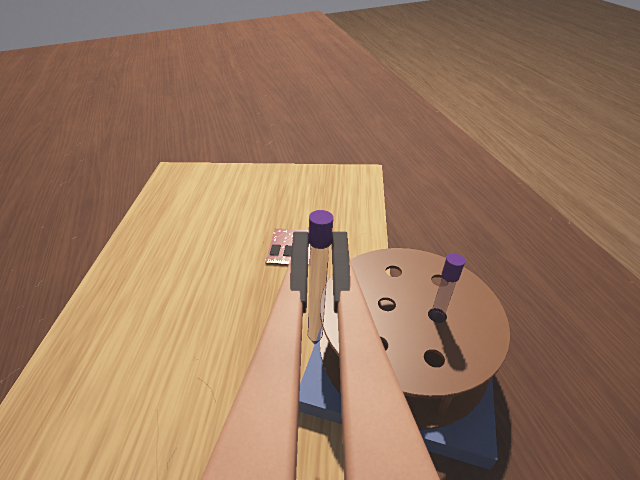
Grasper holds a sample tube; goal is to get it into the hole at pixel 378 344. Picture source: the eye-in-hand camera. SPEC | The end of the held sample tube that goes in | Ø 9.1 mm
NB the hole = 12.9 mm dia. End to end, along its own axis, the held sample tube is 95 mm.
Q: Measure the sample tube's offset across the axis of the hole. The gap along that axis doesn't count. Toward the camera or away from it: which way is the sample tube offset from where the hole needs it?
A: Toward

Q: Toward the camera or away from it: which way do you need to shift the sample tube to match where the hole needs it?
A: Away

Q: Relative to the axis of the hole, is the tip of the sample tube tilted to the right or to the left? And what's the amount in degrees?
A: 2° left
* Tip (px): (314, 342)
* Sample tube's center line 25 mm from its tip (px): (316, 316)
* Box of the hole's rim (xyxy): [368, 336, 388, 353]
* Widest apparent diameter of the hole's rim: 21 px
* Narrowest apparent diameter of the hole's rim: 17 px
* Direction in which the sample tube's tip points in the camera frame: [-0.04, 0.76, 0.65]
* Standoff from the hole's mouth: 9.7 mm
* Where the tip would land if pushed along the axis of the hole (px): (314, 351)
